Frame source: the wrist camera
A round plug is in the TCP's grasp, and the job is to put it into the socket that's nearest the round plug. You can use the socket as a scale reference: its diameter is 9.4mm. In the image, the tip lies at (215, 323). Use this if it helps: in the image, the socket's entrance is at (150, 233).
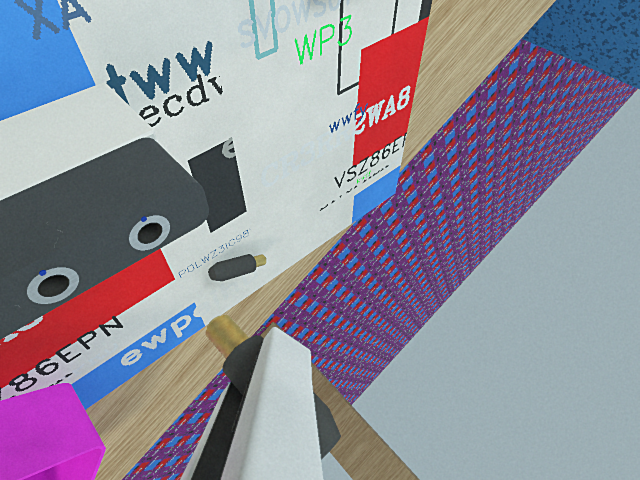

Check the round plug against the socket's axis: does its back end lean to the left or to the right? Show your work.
Tip at (215, 323)
30 mm back along its center line: (278, 394)
If it were straight, that would be at (275, 396)
The difference has a component of 3.6 px to the right
At about 3.75 px/mm, that's 3.6 / 3.75 = 1.0 mm
Its back end leans asin(1.0 / 30) = 2° that way, so its tip points to the left
Final answer: right

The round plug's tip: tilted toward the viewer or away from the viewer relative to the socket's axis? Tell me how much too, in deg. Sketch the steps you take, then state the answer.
If it were straight, the round plug would be seen about 60° from end-on
It's seen about 62° from end-on
Its back end leans 62 - 60 = 2° away from the viewer, so its tip points toward the viewer
Final answer: 2° toward
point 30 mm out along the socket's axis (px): (194, 286)
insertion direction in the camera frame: [-0.66, -0.60, 0.45]
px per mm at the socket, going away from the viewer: 2.0
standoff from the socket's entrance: 45.0 mm
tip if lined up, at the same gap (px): (220, 317)
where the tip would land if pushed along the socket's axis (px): (145, 238)
